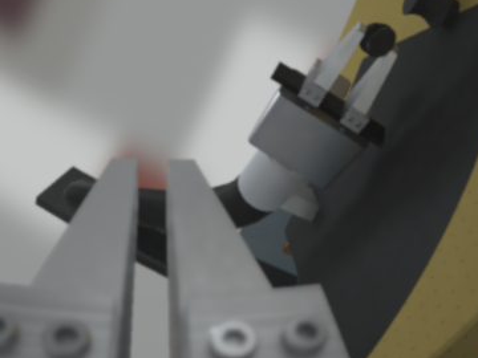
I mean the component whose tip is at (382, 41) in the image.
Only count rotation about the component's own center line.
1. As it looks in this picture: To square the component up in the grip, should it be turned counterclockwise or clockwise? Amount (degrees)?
counterclockwise, 20.4°
